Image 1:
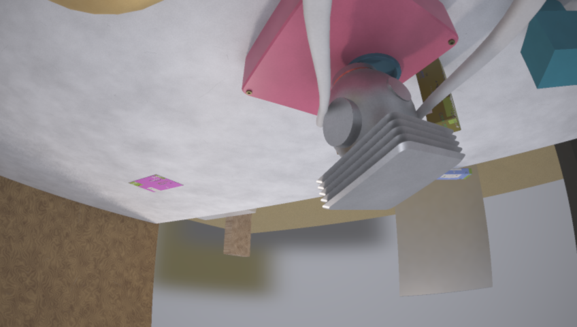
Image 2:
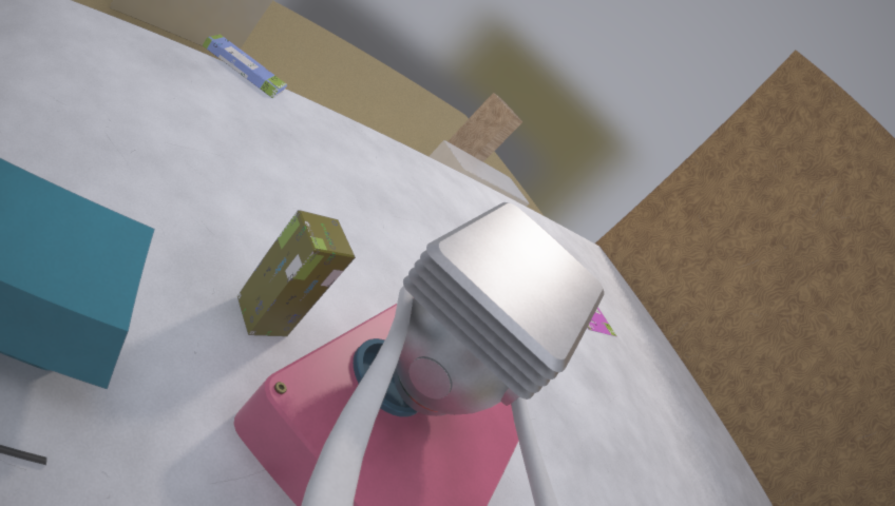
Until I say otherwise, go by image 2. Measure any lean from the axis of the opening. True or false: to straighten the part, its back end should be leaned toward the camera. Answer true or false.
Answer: false
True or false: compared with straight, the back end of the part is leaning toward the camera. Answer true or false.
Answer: true
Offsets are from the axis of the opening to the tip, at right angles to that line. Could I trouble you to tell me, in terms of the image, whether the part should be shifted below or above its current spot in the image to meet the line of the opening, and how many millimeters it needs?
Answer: Above, 10.7 mm
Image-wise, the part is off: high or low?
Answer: Low
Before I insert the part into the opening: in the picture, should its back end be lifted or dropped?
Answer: Dropped
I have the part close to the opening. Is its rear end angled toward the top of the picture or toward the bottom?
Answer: Top
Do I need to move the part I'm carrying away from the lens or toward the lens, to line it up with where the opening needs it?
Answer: I need to move it toward the lens.
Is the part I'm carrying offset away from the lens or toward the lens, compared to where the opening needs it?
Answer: It's offset away from the lens.
